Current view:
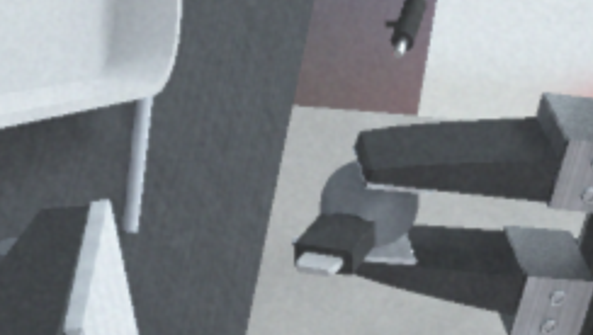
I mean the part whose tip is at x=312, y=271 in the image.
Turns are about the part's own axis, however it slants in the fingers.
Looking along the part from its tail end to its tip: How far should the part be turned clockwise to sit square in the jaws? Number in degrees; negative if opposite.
-12.8
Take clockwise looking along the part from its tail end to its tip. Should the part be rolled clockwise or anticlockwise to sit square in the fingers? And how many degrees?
12.8° anticlockwise
